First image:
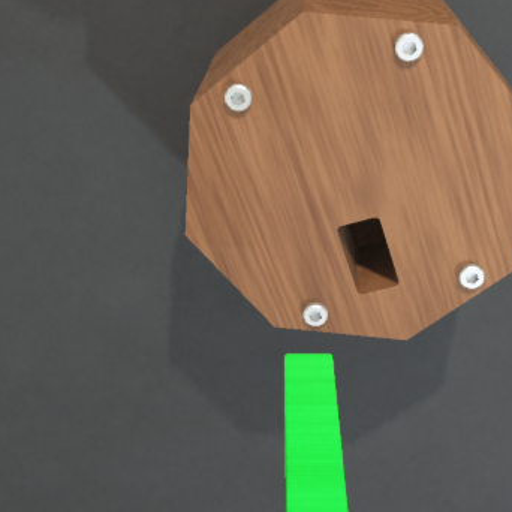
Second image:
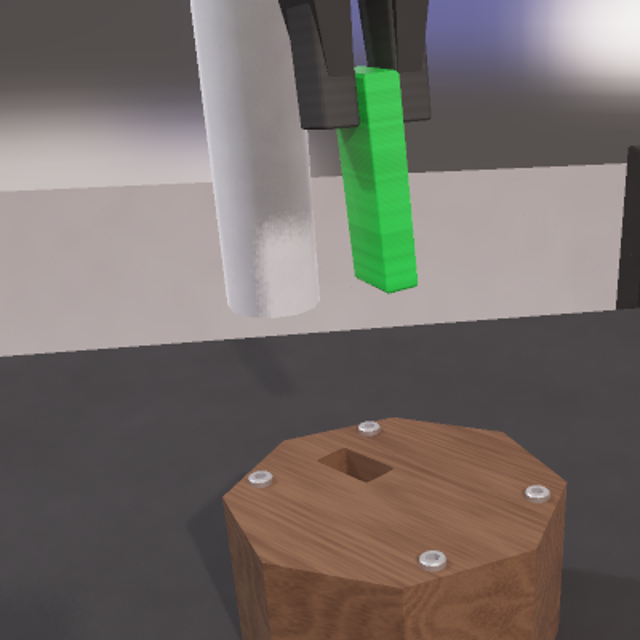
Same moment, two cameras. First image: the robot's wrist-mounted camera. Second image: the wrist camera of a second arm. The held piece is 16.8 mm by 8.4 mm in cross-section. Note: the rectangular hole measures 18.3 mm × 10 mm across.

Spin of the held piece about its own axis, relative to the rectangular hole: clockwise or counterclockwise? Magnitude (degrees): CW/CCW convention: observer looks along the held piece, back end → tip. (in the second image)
Clockwise, 17.5°

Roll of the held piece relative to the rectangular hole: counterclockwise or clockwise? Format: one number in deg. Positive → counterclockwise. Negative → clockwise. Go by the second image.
-17.5

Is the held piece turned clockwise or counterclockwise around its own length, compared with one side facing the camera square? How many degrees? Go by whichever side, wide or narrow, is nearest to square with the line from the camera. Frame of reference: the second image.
Counterclockwise, 26.6°

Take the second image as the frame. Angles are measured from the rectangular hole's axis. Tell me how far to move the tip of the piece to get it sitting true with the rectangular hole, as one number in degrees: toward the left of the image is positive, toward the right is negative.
3.7°

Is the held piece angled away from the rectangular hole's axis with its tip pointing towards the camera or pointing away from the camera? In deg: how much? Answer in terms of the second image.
0.0°

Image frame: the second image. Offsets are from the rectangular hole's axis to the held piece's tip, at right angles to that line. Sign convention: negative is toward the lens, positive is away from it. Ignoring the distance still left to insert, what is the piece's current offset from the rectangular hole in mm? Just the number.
8.8

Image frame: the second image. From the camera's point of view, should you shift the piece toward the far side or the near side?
The near side
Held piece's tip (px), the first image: [307, 389]
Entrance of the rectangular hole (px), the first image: [368, 256]
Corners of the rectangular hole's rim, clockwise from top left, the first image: [335, 227], [378, 216], [400, 284], [358, 295]
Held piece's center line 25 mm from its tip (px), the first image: [313, 498]
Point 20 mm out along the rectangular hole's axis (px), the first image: [372, 304]
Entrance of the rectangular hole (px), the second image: [355, 464]
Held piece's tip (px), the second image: [386, 283]
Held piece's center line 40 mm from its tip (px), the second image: [366, 104]
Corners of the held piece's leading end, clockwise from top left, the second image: [357, 279], [384, 272], [416, 287], [388, 294]
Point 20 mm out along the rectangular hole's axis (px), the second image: [350, 390]
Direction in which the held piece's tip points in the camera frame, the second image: [0.07, 0.87, 0.48]
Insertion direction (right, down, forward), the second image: [0.00, 0.88, 0.48]
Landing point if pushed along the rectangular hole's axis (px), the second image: [392, 447]
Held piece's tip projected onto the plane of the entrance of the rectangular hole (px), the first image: [312, 268]

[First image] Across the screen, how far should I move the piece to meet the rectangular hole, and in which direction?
12.8 mm to the right

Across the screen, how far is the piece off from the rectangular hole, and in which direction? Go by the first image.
12.8 mm to the left
